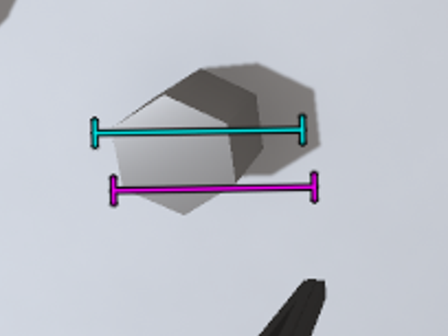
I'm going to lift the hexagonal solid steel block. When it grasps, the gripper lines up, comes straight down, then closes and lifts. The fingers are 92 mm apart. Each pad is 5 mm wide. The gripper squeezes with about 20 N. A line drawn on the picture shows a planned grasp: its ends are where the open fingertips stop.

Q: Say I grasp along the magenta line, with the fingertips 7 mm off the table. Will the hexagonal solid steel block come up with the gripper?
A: No.
